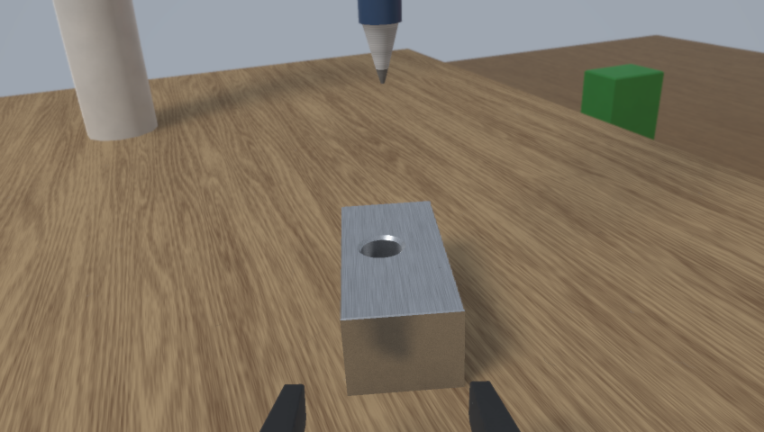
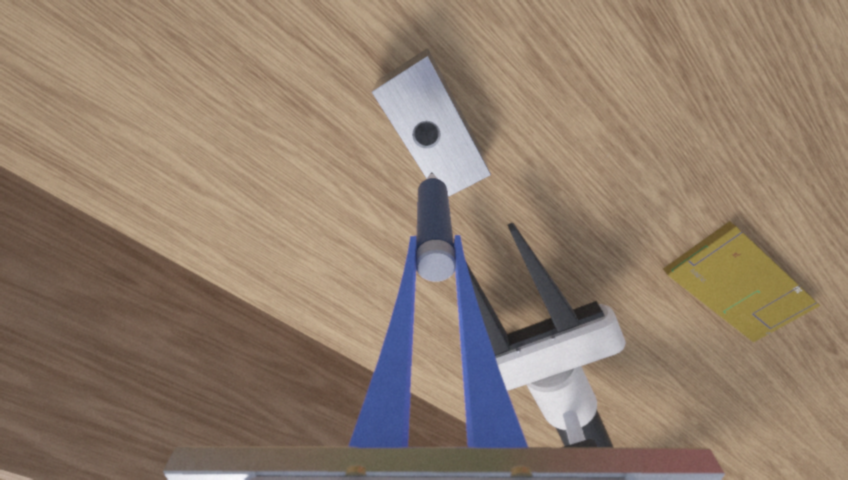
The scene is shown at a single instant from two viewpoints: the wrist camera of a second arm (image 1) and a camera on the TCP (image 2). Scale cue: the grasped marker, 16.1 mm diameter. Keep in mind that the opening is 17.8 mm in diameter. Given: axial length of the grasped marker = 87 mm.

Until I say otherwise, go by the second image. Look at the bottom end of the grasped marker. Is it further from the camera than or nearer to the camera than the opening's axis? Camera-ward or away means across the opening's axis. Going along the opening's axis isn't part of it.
nearer
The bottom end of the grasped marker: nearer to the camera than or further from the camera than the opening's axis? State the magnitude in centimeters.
nearer, 0.2 cm
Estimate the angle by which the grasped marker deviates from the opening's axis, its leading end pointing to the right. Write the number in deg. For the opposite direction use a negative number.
-1
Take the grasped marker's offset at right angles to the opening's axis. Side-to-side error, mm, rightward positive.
4 mm
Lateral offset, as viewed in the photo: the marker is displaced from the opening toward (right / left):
Right
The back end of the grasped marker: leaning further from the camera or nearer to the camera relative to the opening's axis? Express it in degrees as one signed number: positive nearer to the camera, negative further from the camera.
0
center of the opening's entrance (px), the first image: [381, 246]
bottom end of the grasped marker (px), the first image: [382, 83]
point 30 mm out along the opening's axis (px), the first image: [377, 182]
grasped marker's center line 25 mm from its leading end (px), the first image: [380, 15]
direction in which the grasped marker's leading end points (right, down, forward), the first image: [0.04, 0.90, 0.44]
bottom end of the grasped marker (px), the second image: [431, 173]
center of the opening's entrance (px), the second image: [426, 134]
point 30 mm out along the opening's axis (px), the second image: [426, 150]
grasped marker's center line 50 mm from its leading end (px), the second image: [433, 218]
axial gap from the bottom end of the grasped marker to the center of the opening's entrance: 7.1 cm
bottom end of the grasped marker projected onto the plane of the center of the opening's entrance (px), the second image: [431, 132]
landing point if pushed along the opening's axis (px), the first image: [390, 245]
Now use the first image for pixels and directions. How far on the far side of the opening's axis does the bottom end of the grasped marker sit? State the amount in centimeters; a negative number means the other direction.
0.0
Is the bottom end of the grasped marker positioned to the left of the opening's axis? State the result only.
no
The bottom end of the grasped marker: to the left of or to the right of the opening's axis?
right
